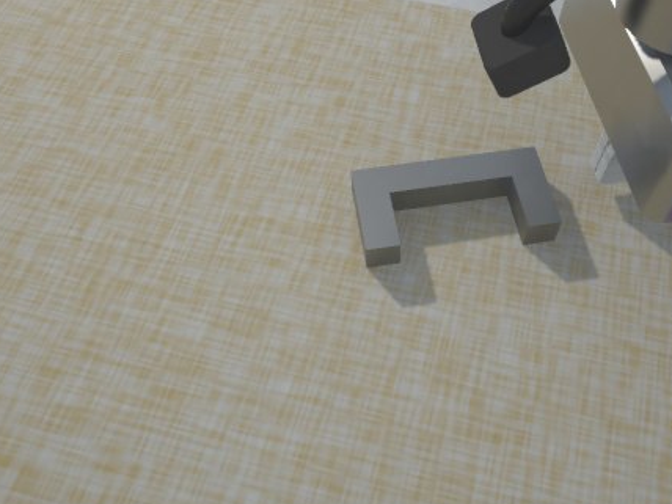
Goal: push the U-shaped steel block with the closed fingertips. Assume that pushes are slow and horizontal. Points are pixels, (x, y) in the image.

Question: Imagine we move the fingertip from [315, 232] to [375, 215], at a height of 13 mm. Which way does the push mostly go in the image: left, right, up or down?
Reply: right

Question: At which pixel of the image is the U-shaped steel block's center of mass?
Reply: [450, 195]

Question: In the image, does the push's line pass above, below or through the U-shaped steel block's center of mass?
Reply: Through it

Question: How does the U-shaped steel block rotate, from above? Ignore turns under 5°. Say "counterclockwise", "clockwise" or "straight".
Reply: straight
